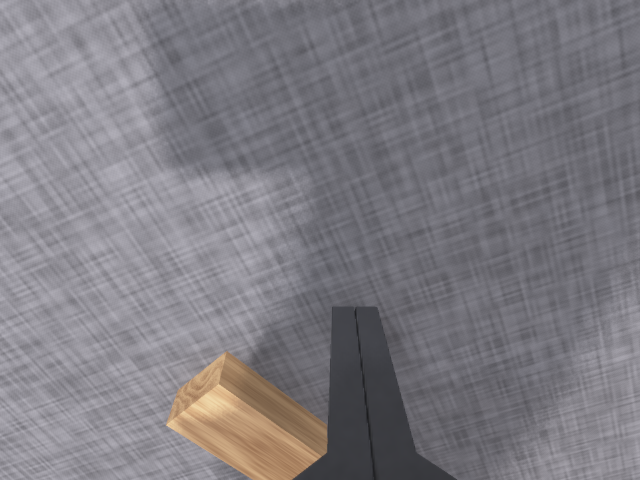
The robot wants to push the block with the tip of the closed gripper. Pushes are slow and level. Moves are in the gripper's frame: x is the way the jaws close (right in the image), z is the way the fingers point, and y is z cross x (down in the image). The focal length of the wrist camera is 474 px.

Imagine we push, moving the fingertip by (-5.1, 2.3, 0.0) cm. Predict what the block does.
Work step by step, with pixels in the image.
The push goes from (352, 342) to (163, 404).
In the image, it goes mostly left.
The center of mass is at (251, 424). Projected to the push's height, it's at (250, 430).
The push's line passes above the center of mass.
Pushing left, above the center of mass, turns it counterclockwise.
Answer: It slides, and turns counterclockwise by about 55° (seen from above).
